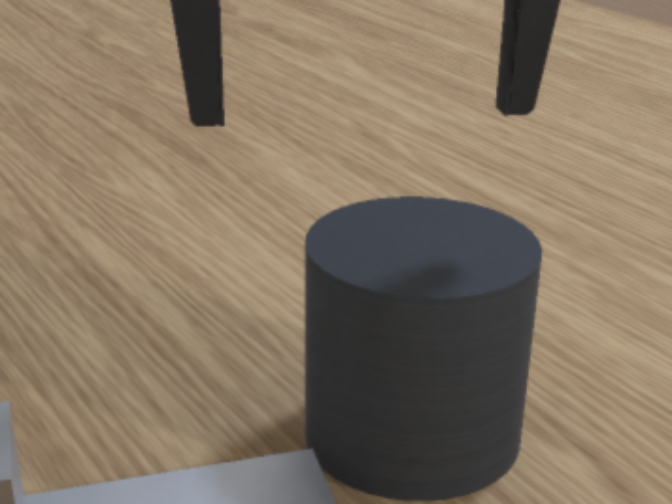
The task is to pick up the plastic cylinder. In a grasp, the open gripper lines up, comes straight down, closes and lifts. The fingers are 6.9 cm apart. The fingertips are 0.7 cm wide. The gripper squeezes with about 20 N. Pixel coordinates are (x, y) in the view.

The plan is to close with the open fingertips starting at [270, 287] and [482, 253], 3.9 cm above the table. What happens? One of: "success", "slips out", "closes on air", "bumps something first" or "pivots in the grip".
slips out
